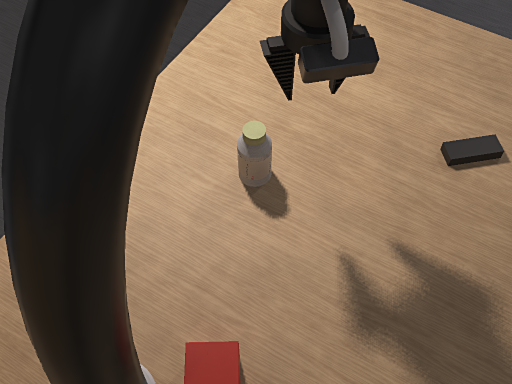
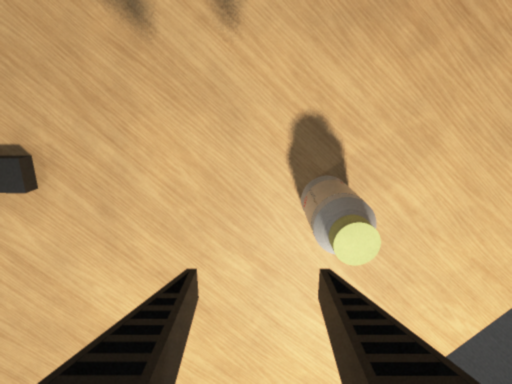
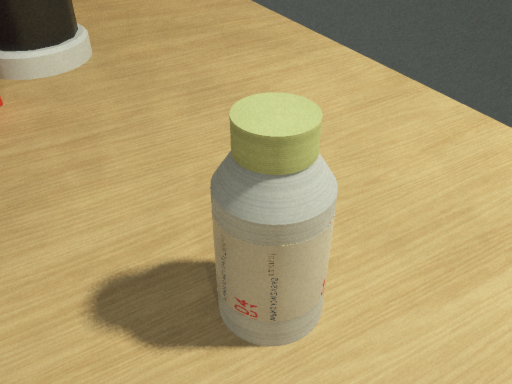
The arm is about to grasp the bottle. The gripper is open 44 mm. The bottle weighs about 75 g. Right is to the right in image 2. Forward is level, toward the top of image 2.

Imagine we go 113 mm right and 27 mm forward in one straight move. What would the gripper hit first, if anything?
Nothing
